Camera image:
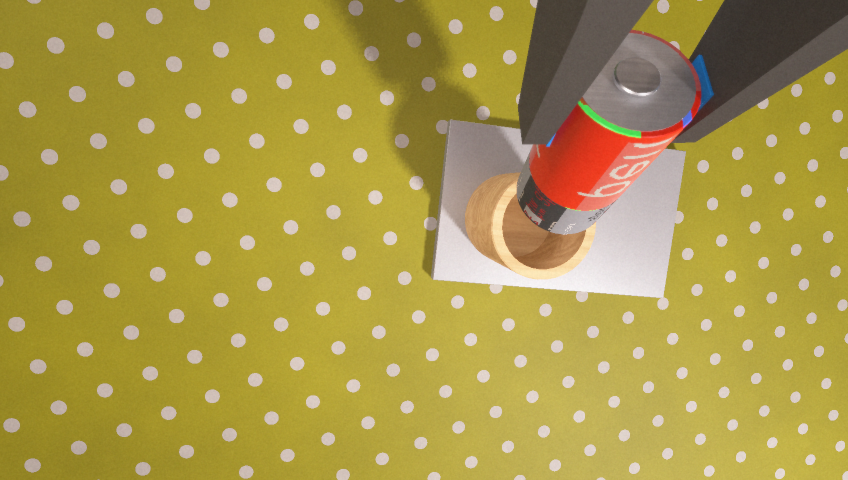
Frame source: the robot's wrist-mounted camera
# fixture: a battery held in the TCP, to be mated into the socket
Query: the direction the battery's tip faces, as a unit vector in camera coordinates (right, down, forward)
[-0.03, 0.35, 0.93]

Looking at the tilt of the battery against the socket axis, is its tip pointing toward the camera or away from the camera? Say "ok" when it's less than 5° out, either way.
away

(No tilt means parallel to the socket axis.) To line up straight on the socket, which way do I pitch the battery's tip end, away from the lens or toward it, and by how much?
Toward the lens, 10°

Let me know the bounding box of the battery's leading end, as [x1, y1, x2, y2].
[516, 155, 604, 234]

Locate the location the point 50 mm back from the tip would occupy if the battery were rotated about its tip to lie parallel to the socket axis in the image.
(672, 196)

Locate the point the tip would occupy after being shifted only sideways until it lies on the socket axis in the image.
(559, 228)

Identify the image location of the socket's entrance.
(544, 225)

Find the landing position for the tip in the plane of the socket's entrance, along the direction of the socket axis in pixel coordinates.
(545, 193)

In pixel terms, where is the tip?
(560, 193)

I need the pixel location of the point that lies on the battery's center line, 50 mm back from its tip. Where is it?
(635, 79)

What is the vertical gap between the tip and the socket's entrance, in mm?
11.1 mm

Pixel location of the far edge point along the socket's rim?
(586, 230)

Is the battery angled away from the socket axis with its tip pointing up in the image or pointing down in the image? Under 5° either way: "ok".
down

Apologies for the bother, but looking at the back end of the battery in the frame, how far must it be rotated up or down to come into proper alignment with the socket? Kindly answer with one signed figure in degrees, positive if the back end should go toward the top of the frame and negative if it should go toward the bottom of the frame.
-26°

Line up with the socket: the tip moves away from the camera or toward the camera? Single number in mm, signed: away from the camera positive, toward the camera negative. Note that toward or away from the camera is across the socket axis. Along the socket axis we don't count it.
1.4

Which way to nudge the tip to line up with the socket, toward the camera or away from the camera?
away
